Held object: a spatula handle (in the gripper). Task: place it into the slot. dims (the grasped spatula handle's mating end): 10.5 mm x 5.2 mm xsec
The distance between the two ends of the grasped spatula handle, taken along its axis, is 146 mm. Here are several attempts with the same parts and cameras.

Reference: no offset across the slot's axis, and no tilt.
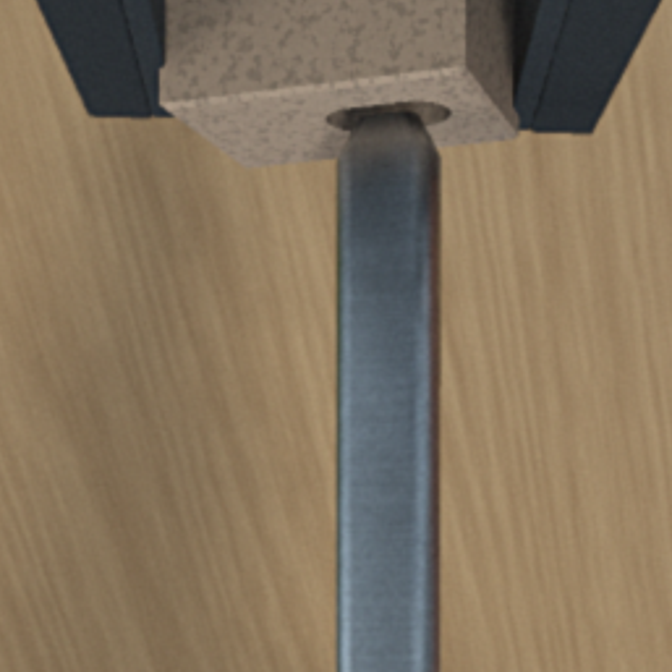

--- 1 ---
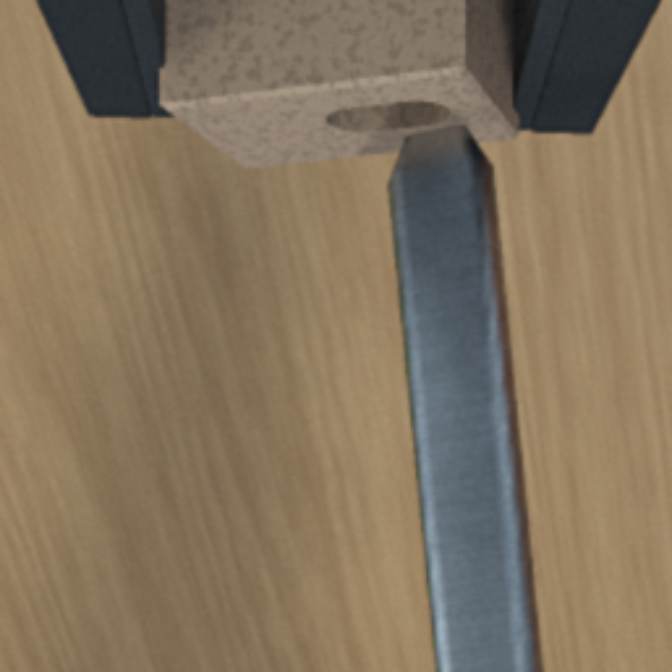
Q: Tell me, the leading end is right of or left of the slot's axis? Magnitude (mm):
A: Right, 4.6 mm
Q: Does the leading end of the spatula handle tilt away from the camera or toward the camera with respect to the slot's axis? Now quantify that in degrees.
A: Away, 1.4°
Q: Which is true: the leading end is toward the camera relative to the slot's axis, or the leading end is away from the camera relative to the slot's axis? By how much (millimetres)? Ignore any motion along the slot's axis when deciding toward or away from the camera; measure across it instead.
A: Toward, 1.9 mm
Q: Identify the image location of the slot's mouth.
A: [388, 116]

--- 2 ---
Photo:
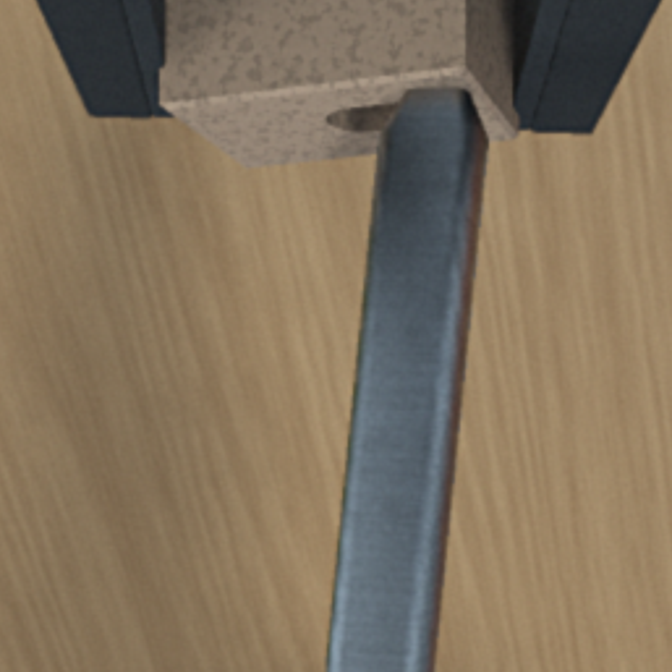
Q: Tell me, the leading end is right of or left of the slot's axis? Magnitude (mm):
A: Right, 4.6 mm
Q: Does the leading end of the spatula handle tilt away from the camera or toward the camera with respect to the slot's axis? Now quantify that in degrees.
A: Away, 1.3°
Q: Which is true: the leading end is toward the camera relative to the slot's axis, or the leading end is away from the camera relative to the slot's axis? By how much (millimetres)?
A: Toward, 7.4 mm
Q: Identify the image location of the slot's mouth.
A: [388, 116]

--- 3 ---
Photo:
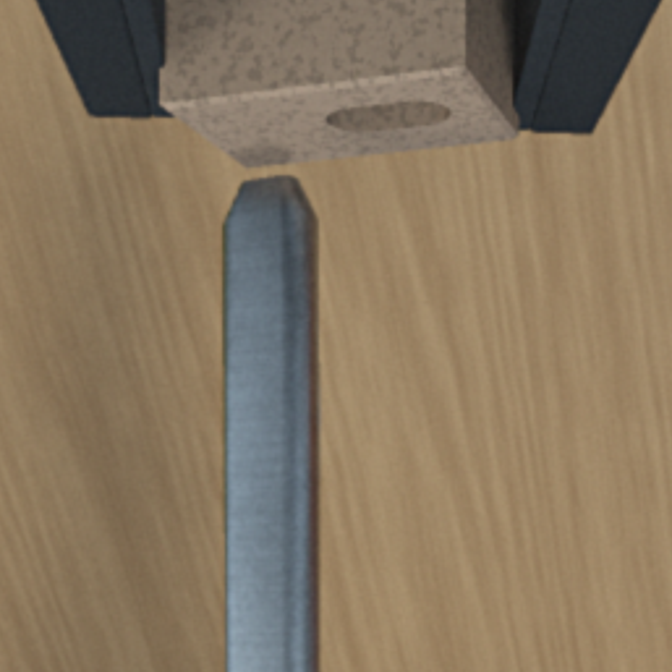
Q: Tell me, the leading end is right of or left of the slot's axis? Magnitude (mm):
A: Left, 11.6 mm
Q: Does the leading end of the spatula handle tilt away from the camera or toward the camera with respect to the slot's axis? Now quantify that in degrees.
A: Toward, 0.6°
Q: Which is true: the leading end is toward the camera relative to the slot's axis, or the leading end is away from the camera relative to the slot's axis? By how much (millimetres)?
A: Away, 4.7 mm
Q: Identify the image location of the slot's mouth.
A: [388, 116]

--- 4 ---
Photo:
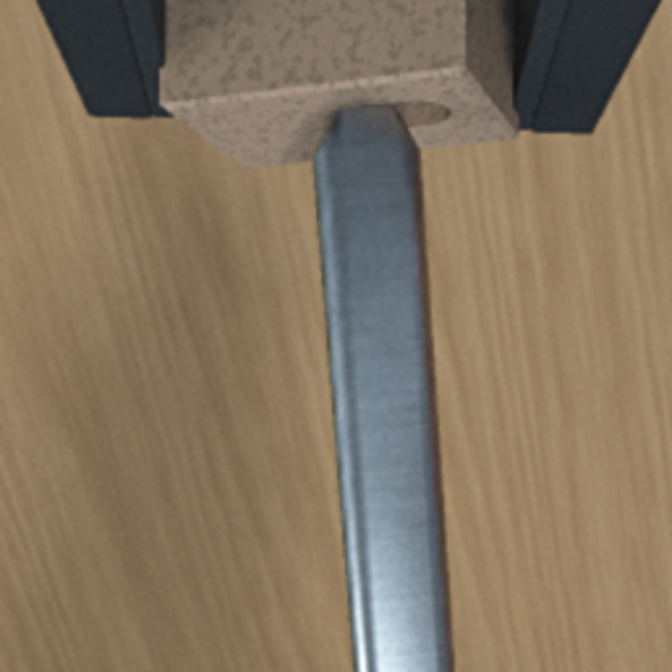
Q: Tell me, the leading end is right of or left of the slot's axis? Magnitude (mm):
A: Left, 2.4 mm
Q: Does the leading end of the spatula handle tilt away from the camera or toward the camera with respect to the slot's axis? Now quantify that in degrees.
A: Toward, 10.6°
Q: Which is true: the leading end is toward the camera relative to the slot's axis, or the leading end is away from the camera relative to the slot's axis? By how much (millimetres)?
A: Toward, 3.9 mm
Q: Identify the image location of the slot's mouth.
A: [388, 116]

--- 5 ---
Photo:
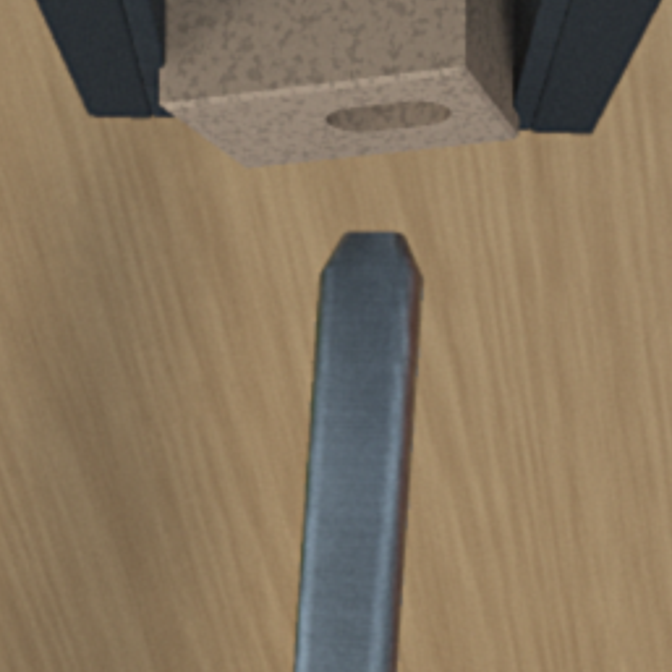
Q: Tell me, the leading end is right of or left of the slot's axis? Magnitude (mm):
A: Left, 1.4 mm
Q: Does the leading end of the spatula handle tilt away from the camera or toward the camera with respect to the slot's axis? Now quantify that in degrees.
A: Toward, 0.4°
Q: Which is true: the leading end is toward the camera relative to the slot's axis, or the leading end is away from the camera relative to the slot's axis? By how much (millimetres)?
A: Away, 0.5 mm
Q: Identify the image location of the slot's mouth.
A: [388, 116]

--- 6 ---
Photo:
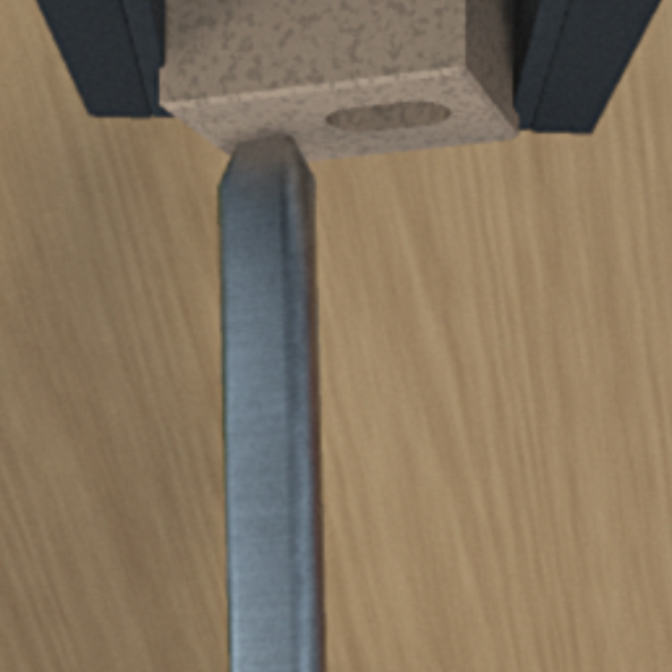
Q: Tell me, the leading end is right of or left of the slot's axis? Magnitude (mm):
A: Left, 12.0 mm
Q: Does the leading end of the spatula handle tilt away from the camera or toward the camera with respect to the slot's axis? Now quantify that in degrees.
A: Away, 2.7°
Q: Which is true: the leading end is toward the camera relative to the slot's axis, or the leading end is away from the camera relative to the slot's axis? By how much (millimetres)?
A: Away, 4.4 mm
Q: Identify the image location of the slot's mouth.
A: [388, 116]

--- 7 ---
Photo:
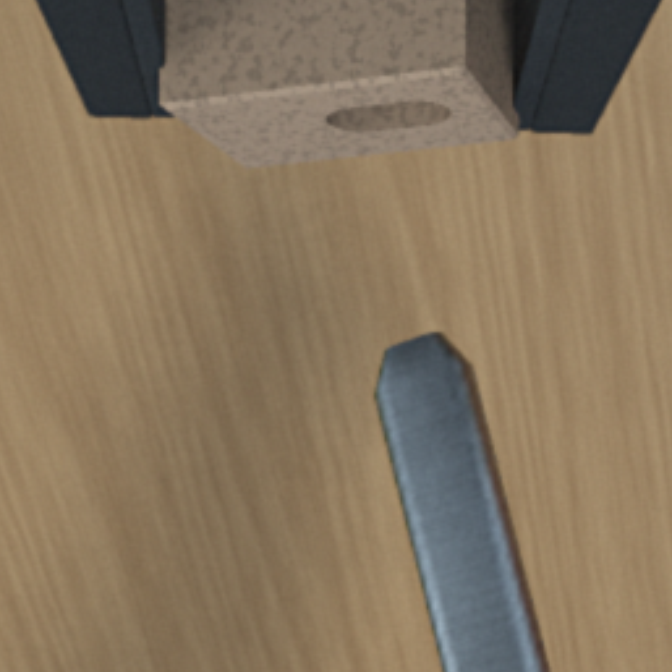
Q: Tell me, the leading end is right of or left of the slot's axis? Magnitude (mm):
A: Right, 2.5 mm
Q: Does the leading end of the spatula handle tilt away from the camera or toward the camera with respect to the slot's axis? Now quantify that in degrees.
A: Away, 5.4°
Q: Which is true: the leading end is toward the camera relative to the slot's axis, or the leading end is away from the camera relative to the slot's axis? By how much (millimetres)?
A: Away, 3.3 mm
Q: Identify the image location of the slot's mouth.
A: [388, 116]
